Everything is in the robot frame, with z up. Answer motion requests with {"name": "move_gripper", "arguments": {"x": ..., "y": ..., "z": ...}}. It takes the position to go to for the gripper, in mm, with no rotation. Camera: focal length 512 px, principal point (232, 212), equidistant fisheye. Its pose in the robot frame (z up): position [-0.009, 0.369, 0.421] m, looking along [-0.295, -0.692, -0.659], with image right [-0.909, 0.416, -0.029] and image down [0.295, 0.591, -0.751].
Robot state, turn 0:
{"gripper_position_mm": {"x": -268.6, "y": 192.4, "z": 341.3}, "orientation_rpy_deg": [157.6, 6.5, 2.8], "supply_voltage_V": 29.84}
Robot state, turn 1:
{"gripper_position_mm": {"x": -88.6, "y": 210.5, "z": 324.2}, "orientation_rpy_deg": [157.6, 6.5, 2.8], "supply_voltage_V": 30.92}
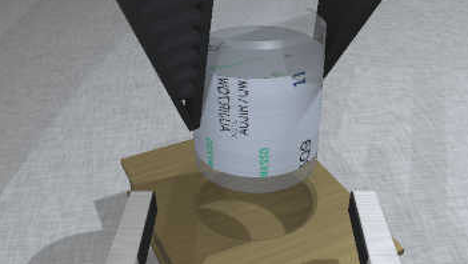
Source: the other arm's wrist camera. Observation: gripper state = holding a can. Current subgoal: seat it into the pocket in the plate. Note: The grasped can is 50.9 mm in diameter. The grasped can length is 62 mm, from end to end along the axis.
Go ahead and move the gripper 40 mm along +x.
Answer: {"name": "move_gripper", "arguments": {"x": -48.6, "y": 210.5, "z": 324.2}}
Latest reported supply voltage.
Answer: 30.92 V
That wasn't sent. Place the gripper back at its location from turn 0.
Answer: {"name": "move_gripper", "arguments": {"x": -268.6, "y": 192.4, "z": 341.3}}
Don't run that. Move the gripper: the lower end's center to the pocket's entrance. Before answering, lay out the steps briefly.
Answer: Now at {"x": -88.6, "y": 210.5, "z": 324.2}
Move by {"x": 0.6, "y": -0.4, "z": -20.8}
x: -88.6 + 0.6 = -88.0
y: 210.5 - 0.4 = 210.1
z: 324.2 - 20.8 = 303.4
Final answer: {"name": "move_gripper", "arguments": {"x": -88.0, "y": 210.1, "z": 303.4}}
